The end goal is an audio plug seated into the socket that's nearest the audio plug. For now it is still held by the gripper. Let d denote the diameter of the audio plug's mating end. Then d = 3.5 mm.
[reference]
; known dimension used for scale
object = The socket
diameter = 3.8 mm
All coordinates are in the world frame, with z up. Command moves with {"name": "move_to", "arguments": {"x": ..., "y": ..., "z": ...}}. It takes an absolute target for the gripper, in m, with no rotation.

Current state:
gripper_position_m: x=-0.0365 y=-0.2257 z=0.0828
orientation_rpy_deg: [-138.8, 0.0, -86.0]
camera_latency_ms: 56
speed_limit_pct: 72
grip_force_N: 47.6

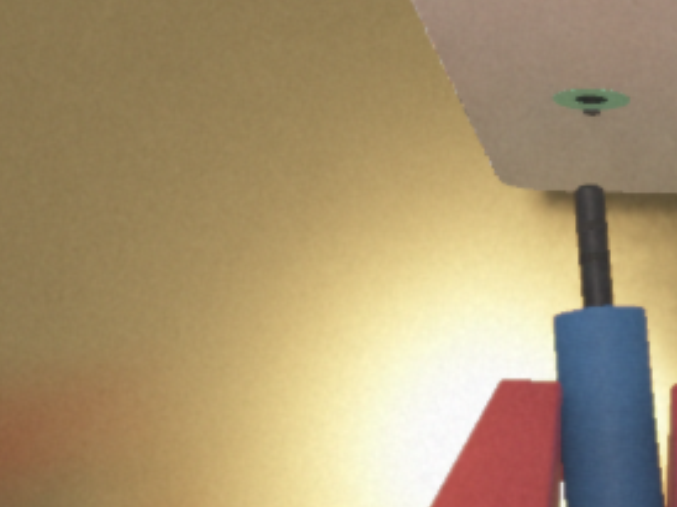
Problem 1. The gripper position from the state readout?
x=-0.0365 y=-0.2257 z=0.0828
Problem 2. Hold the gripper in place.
{"name": "move_to", "arguments": {"x": -0.0365, "y": -0.2257, "z": 0.0828}}
